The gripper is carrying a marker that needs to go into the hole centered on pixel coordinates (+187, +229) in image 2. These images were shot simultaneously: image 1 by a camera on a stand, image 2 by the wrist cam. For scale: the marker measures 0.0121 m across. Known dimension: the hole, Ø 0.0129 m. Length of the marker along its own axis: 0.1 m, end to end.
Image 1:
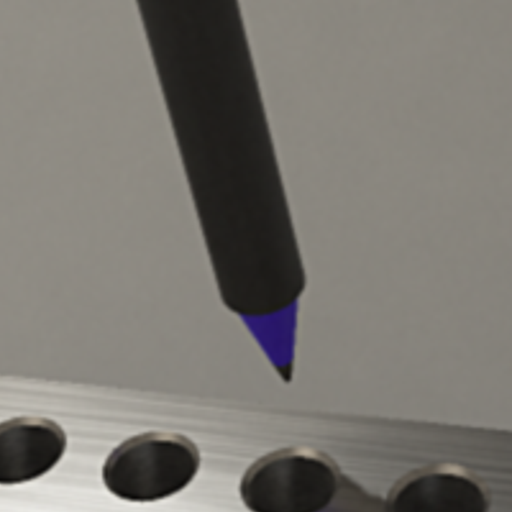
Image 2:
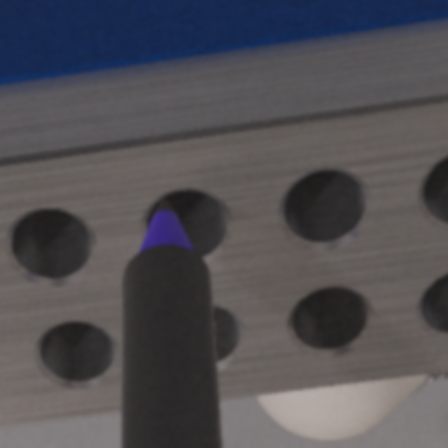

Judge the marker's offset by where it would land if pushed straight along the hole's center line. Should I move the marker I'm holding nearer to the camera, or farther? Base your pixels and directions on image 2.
I should move it farther.
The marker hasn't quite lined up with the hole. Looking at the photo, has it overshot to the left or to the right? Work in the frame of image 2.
It has overshot to the left.
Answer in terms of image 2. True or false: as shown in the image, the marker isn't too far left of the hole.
False
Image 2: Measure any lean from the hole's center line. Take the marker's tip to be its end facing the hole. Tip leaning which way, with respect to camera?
Toward the camera.
